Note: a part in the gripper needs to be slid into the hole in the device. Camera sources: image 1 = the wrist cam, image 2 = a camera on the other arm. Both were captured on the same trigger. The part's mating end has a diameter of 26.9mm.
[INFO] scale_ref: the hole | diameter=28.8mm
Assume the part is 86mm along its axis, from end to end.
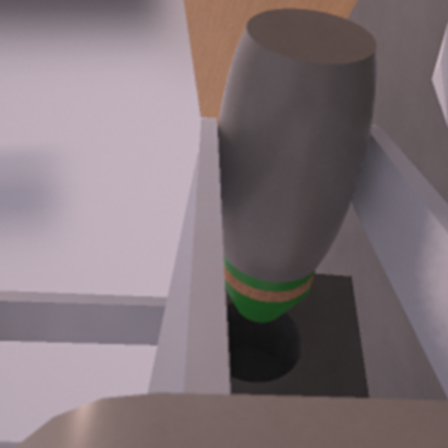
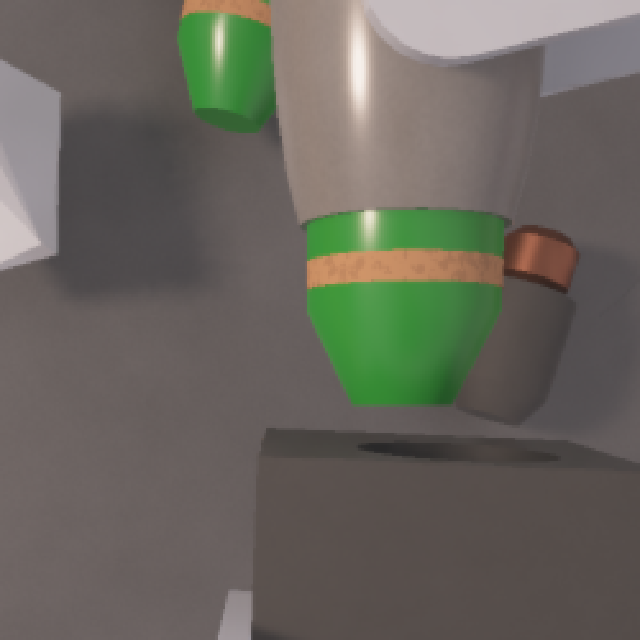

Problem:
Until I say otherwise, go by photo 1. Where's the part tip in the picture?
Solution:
(259, 303)
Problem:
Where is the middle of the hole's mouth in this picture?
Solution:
(253, 338)
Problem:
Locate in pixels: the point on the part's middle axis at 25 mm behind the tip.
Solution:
(271, 240)
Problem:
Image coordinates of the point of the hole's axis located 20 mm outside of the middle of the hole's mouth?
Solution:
(259, 293)
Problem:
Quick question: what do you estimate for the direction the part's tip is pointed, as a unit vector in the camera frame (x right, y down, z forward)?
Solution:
[-0.10, 0.82, 0.56]
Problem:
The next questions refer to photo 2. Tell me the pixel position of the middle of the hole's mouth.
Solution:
(457, 451)
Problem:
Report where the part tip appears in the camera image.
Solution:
(401, 405)
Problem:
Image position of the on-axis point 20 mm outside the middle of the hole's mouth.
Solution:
(469, 305)
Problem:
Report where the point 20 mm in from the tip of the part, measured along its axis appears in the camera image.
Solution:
(404, 258)
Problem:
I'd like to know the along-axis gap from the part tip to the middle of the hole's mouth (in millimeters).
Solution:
6
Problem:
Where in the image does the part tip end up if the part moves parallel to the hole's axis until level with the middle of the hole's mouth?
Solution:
(399, 448)
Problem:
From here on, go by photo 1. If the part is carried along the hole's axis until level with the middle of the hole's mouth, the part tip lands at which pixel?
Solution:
(257, 316)
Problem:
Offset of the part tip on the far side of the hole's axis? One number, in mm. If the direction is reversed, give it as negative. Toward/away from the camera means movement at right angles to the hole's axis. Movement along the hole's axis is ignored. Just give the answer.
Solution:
8
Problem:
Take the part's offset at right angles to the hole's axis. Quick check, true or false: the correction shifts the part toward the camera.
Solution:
True
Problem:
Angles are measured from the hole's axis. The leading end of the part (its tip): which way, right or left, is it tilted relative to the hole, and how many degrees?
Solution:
Left, 2°
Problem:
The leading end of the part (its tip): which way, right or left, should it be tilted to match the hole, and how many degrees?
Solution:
Right, 2°
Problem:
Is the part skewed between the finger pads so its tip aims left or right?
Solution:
left
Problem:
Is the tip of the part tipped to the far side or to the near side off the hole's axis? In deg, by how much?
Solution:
3° to the near side
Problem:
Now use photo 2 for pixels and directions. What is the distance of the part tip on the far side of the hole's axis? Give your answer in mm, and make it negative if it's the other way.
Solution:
0
